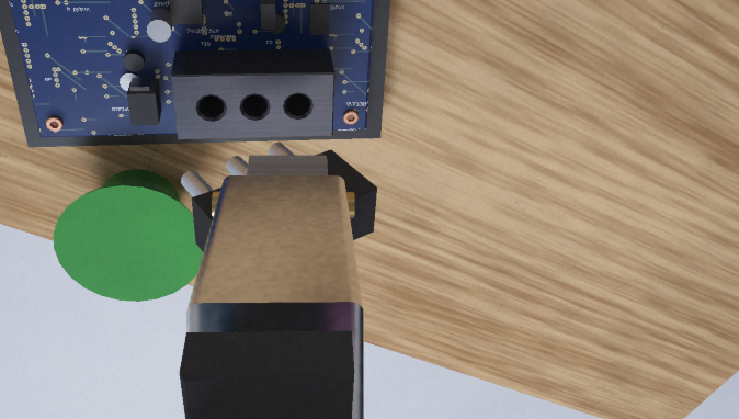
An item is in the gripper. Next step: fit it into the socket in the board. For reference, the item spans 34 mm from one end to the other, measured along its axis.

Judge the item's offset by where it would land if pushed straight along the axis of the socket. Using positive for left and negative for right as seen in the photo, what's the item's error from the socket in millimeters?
+5 mm
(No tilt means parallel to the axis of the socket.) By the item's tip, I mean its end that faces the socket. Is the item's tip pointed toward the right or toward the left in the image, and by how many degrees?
Toward the left, 29°
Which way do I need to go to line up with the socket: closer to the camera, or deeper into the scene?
Closer to the camera.
